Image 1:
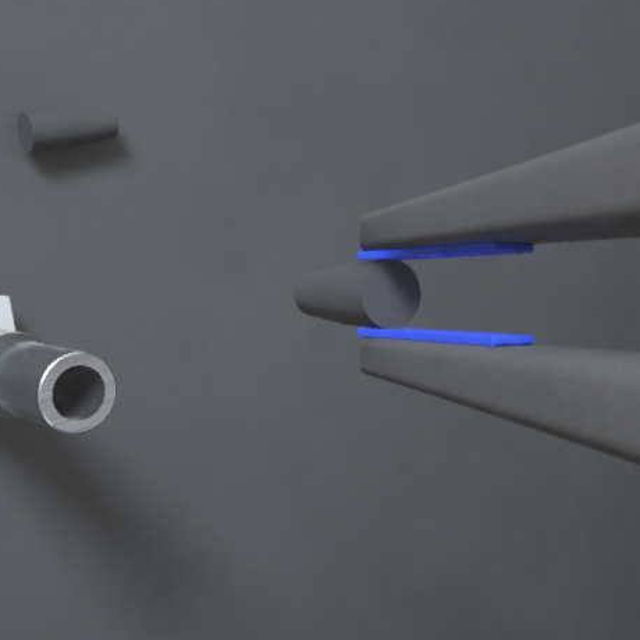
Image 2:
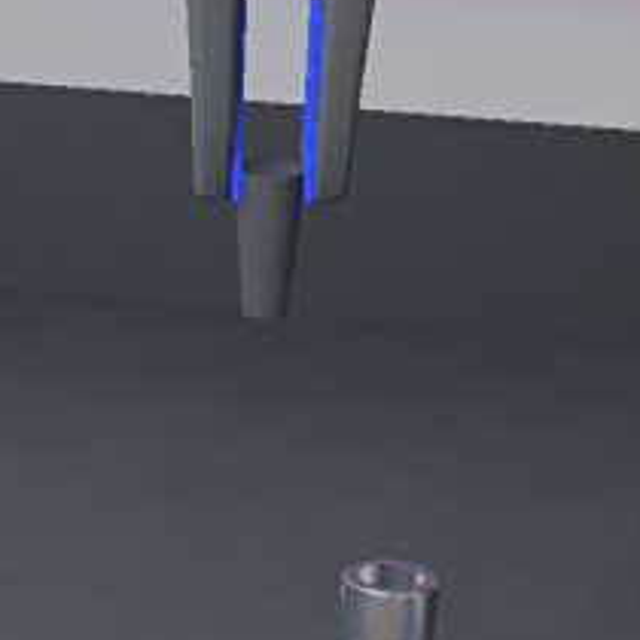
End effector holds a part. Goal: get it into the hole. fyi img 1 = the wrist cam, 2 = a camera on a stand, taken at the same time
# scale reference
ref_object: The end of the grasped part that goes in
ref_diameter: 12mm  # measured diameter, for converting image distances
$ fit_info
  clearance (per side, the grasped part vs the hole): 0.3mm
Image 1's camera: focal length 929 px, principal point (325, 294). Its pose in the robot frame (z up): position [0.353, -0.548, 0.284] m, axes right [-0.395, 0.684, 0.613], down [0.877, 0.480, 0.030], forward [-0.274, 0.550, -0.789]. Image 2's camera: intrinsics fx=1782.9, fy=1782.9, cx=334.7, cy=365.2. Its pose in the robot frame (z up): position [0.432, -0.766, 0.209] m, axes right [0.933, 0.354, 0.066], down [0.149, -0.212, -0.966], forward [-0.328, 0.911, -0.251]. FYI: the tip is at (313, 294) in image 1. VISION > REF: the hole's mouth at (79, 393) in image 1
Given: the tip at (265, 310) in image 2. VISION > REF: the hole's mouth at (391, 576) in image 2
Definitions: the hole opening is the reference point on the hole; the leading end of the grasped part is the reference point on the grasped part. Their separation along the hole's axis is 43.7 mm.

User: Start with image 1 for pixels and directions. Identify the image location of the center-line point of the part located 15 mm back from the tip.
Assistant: (350, 294)
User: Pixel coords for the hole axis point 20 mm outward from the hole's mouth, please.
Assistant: (118, 404)
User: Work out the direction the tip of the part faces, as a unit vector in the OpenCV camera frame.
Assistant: [-0.48, 0.00, 0.87]
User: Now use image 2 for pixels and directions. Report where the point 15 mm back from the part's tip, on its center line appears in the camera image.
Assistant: (268, 240)
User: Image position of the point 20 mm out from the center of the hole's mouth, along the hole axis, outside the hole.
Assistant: (399, 476)
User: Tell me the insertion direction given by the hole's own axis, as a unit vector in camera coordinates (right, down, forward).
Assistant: [-0.07, 0.97, 0.25]
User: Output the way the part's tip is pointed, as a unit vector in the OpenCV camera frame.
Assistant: [-0.06, 0.91, 0.40]
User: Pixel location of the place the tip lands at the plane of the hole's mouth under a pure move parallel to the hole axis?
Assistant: (253, 516)
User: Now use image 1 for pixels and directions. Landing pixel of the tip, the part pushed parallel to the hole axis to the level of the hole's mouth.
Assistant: (206, 288)
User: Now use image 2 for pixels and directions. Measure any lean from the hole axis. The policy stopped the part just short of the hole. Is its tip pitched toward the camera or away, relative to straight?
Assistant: Its tip is pitched away from the camera.
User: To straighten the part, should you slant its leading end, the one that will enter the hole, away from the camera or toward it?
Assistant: toward
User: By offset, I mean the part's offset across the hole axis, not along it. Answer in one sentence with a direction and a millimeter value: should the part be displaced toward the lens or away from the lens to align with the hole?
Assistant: It should be displaced 28.5 mm toward the lens.
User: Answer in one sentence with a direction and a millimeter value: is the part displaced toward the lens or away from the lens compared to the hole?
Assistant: It is displaced 28.5 mm away from the lens.
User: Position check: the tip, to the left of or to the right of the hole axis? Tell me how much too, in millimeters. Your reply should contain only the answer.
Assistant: left, 28.2 mm
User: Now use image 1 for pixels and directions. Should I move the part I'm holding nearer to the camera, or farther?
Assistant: I should move it nearer.
